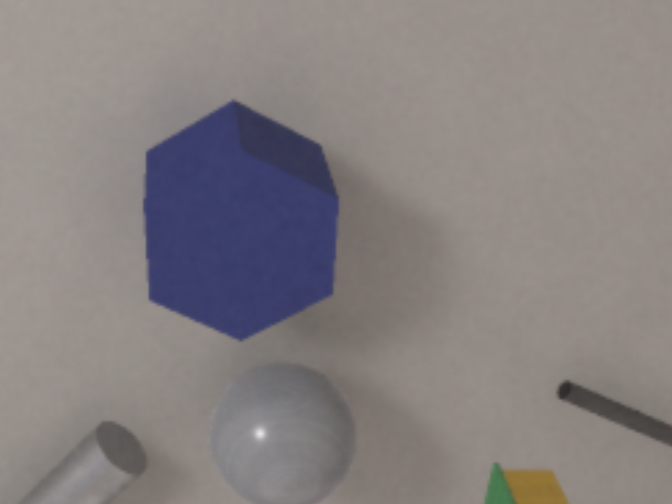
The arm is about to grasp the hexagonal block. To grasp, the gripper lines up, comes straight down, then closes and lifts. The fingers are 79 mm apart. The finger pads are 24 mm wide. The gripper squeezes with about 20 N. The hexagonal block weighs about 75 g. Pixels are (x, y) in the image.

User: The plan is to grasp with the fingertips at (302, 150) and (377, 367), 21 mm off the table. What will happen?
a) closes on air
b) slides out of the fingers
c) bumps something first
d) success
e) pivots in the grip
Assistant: c
